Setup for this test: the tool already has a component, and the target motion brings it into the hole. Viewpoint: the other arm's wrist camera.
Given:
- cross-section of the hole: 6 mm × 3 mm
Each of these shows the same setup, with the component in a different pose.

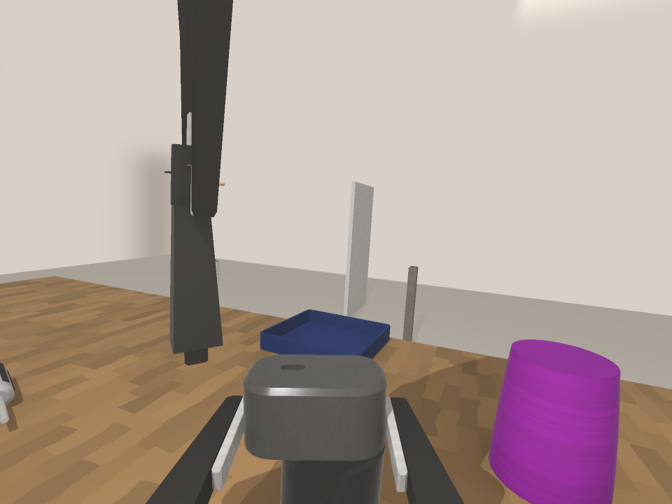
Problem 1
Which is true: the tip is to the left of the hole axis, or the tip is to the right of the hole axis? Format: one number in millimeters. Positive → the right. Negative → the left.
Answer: -23.0
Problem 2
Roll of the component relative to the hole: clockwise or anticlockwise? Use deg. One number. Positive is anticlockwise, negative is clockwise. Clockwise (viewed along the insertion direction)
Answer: 30
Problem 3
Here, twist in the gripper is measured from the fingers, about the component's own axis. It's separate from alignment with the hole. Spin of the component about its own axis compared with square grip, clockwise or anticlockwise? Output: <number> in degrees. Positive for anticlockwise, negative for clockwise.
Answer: 0
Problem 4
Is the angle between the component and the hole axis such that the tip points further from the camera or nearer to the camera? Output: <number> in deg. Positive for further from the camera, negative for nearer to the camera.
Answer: 0

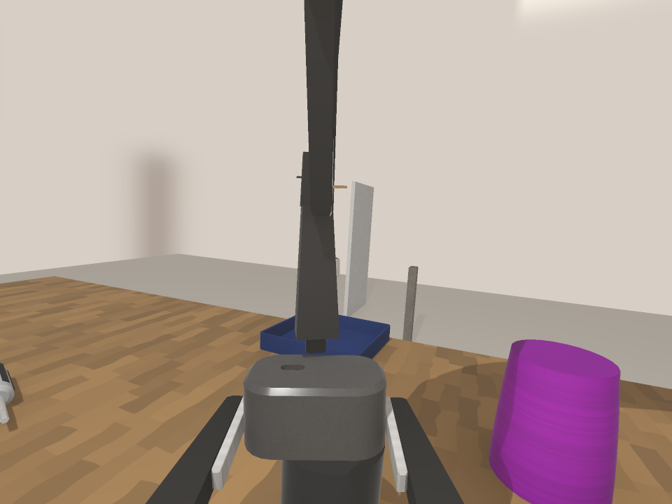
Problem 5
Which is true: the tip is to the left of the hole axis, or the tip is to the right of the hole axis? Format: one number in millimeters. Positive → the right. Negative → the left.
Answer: 6.0
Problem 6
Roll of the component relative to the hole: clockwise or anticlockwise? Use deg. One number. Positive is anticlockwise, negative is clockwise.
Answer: 10
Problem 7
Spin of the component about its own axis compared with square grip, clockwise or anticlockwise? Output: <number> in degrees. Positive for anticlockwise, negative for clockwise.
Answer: 11
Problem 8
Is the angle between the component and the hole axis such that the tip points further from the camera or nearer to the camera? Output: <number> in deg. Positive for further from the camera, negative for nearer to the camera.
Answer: -2

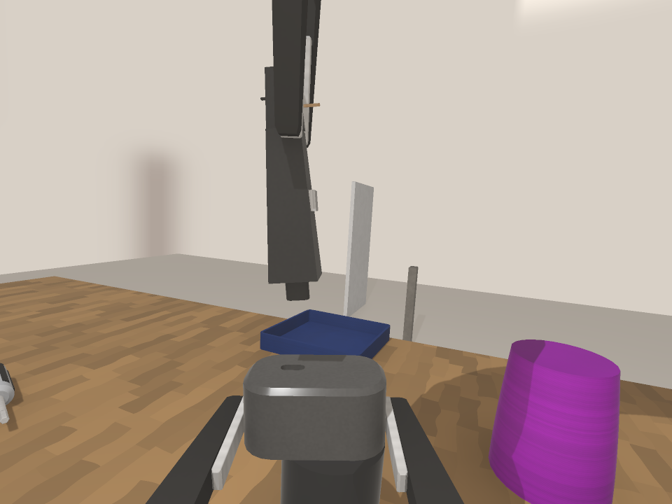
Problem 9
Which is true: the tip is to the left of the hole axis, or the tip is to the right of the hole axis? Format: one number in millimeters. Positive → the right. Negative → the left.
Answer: 1.4
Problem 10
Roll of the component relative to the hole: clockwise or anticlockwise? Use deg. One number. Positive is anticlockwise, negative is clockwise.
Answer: -3
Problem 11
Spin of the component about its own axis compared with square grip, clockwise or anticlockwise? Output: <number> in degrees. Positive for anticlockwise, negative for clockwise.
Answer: 0
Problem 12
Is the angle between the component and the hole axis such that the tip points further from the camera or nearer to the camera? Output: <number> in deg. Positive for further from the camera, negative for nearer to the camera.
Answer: -1

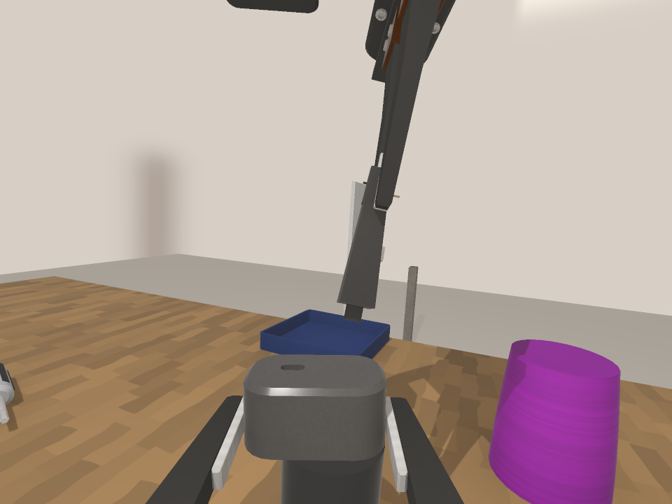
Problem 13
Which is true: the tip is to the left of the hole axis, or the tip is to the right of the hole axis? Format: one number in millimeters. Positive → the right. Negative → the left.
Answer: 16.3
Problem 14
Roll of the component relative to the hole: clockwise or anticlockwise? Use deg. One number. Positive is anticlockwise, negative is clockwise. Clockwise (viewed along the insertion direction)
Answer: 4
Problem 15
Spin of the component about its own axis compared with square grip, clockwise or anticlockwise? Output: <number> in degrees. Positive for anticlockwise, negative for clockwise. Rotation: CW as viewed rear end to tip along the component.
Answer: 0
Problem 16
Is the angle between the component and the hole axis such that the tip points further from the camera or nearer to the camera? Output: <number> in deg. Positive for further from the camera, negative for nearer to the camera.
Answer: -18

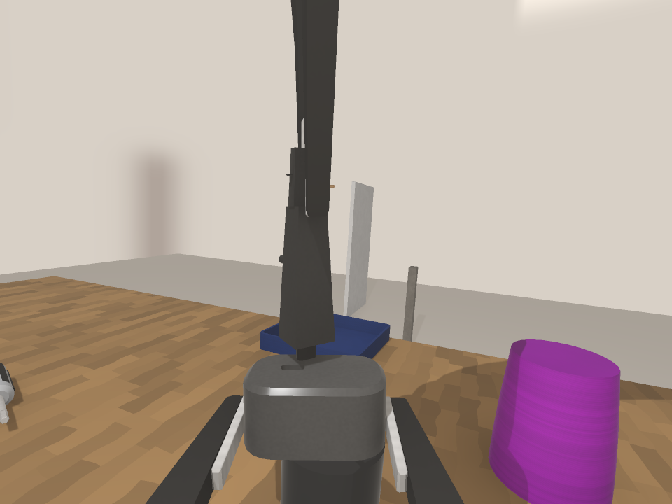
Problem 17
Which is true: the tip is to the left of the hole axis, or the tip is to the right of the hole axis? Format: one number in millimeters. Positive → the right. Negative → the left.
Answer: 3.4
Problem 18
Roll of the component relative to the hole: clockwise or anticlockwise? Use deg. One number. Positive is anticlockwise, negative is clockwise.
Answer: 32
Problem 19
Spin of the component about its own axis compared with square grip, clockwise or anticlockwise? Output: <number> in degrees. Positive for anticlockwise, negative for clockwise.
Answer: 21
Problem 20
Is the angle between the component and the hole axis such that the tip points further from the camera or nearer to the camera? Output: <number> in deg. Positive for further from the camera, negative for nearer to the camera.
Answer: 0
